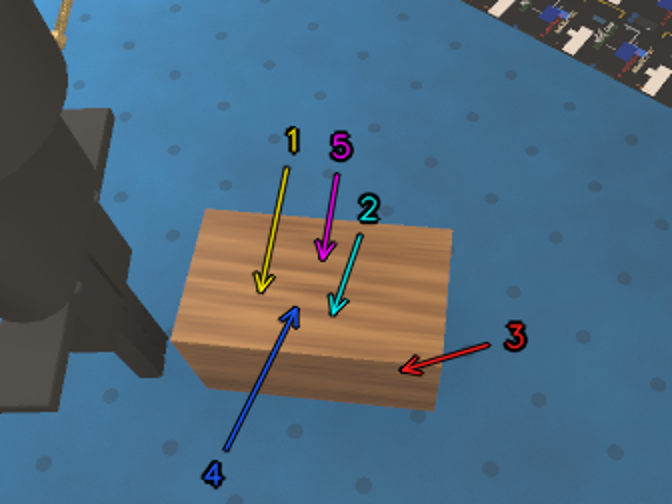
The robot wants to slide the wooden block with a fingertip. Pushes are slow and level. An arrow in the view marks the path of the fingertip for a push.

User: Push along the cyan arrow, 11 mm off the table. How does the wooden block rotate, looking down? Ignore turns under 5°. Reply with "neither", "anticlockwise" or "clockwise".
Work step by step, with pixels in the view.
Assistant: The push goes from (360, 235) to (333, 313).
In the view, it goes mostly down.
The center of mass is at (323, 313). Projected to the push's height, it's at (327, 329).
The push's line passes through the center of mass.
Pushing down, through the center of mass, slides it with almost no turn.
Answer: neither
